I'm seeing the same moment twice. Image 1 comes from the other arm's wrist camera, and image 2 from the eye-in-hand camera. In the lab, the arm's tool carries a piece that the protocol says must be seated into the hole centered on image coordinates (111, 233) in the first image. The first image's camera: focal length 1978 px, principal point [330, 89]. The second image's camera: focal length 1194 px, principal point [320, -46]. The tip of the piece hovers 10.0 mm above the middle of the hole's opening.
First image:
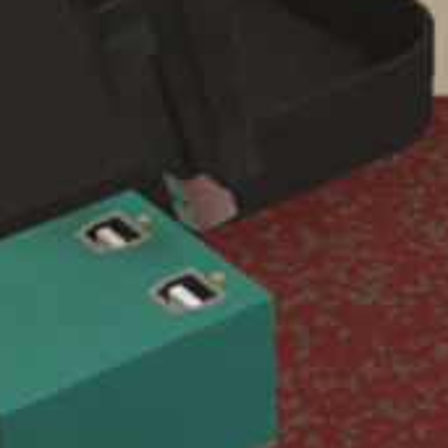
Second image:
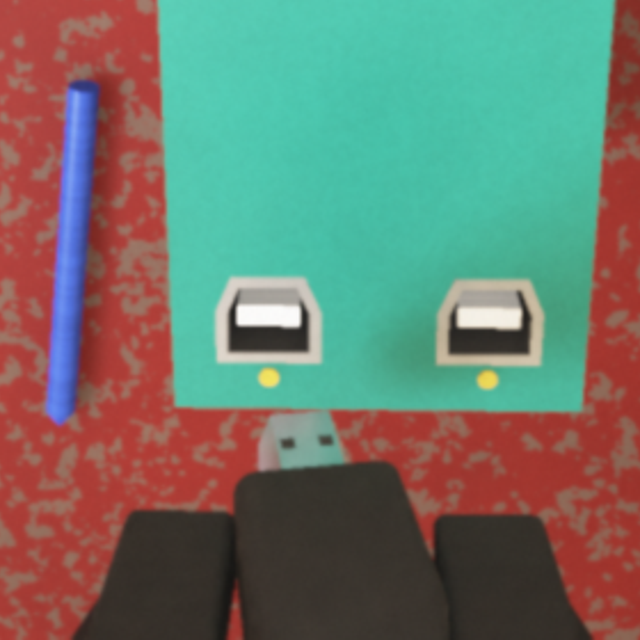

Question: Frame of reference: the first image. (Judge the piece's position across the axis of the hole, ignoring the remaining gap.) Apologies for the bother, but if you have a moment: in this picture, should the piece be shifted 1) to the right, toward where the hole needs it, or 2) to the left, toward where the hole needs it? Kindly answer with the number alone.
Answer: 2
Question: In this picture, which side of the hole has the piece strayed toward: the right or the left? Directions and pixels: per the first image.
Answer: It has strayed toward the right.
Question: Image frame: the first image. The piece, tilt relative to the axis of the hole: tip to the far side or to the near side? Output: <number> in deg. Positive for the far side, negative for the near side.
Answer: -2
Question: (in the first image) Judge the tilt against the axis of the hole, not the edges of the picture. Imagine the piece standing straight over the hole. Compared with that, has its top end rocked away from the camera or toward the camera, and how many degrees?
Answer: Away from the camera, 2 degrees.
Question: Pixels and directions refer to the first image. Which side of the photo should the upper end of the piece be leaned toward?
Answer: The right.
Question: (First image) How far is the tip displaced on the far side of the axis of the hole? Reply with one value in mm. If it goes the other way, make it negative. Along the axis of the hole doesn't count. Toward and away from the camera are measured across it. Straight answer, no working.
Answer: -12.5
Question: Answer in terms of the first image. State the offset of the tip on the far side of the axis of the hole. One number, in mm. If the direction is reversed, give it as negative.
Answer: -12.5
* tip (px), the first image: [206, 218]
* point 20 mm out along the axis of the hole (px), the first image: [104, 134]
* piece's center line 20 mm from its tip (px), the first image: [172, 117]
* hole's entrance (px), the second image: [490, 322]
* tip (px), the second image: [299, 447]
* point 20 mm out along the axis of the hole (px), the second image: [518, 460]
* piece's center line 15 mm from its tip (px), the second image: [322, 540]
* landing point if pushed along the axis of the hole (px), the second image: [302, 380]
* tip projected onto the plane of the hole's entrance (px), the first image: [209, 267]
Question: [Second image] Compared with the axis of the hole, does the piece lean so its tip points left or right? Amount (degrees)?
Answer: 10° left
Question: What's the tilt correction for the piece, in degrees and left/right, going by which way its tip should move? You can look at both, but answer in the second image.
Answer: 10° right
